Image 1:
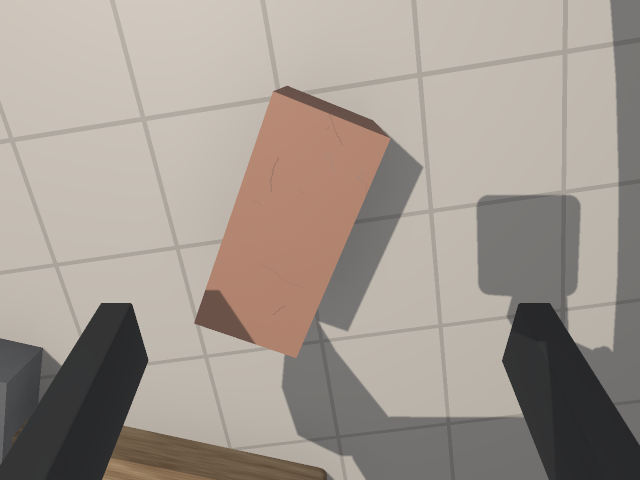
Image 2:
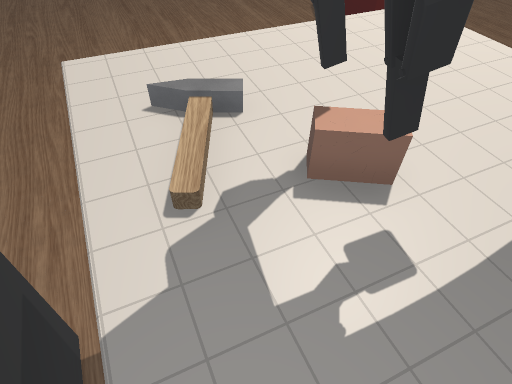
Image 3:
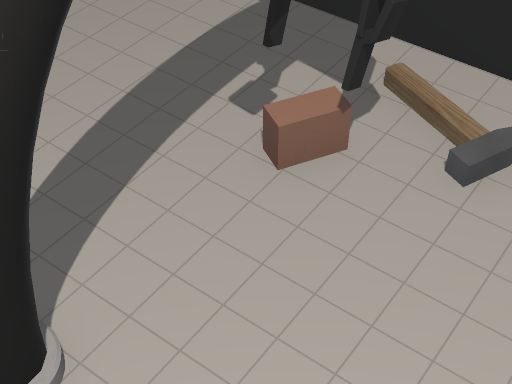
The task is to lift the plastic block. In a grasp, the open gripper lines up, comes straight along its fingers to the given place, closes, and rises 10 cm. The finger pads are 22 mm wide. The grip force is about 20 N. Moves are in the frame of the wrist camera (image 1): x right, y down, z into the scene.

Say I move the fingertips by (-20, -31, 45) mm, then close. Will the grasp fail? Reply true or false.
false

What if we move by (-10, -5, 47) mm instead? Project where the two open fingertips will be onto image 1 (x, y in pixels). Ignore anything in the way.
(159, 296) and (431, 296)

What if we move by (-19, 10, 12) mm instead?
(92, 358) and (430, 359)

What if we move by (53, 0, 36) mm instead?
(329, 313) and (621, 314)

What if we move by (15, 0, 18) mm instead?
(210, 322) and (536, 322)

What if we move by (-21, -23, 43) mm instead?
(126, 246) and (404, 246)

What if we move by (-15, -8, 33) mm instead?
(133, 292) and (429, 292)
